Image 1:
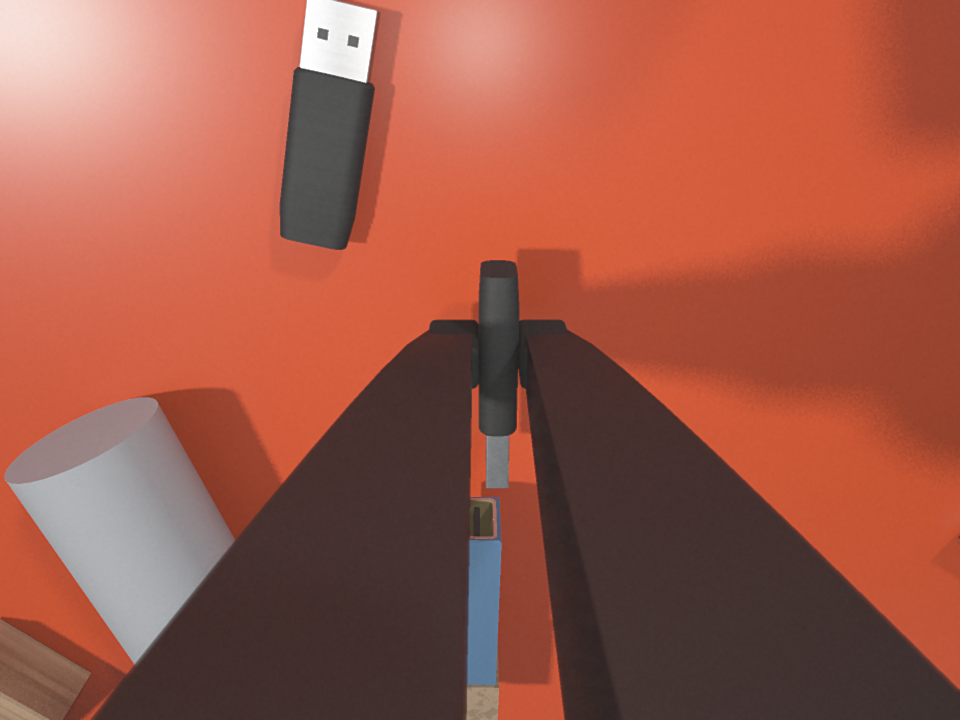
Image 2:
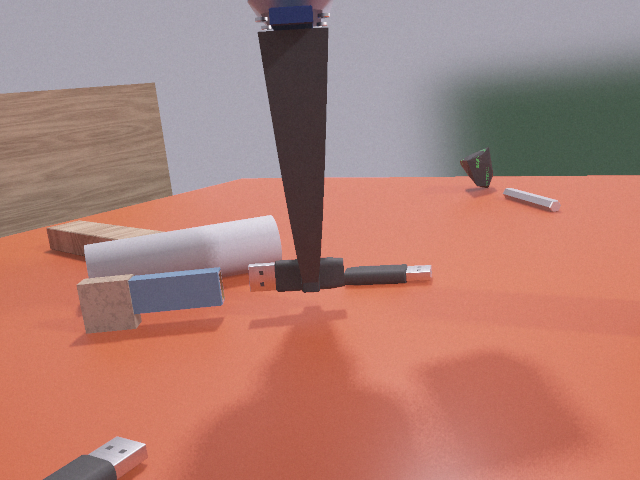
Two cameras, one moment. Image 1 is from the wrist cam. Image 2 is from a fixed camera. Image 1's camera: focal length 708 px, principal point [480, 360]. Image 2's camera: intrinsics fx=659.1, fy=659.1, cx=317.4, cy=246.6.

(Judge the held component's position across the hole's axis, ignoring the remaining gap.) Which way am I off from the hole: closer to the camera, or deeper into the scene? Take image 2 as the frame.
Closer to the camera.
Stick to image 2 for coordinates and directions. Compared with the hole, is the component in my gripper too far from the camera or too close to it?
It's too close to the camera.
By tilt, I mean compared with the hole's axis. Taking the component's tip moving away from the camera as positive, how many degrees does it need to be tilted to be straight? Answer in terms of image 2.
2°
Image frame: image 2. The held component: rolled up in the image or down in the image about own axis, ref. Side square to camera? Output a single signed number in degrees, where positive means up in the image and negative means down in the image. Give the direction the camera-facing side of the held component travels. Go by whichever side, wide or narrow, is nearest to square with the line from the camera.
-16
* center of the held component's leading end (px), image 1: [496, 473]
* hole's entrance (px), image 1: [481, 517]
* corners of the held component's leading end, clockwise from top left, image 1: [485, 458], [506, 458], [508, 489], [485, 489]
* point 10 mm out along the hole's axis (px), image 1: [482, 478]
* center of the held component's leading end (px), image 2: [249, 278]
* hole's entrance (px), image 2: [221, 286]
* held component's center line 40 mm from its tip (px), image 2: [337, 272]
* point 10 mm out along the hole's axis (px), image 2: [243, 284]
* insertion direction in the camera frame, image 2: [-0.99, 0.10, 0.03]
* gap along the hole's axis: 13.6 mm
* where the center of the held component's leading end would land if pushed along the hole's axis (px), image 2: [219, 281]
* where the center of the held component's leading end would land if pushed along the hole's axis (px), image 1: [494, 527]
